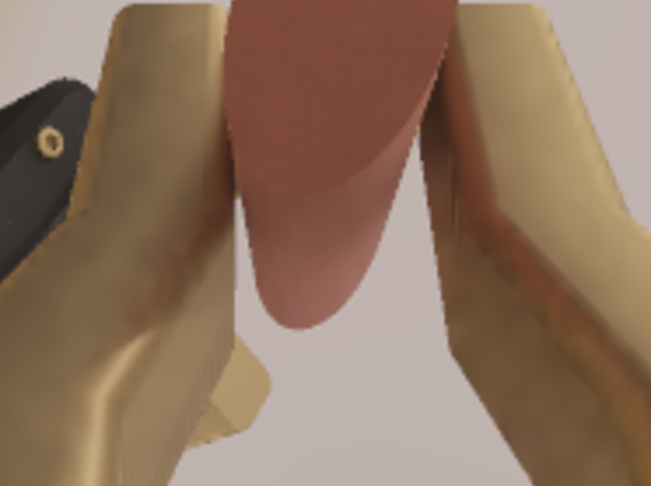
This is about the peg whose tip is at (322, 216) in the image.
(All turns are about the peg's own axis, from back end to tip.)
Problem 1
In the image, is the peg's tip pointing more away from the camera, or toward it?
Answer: away

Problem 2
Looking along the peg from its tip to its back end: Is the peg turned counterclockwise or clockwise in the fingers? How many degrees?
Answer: counterclockwise, 19.7°
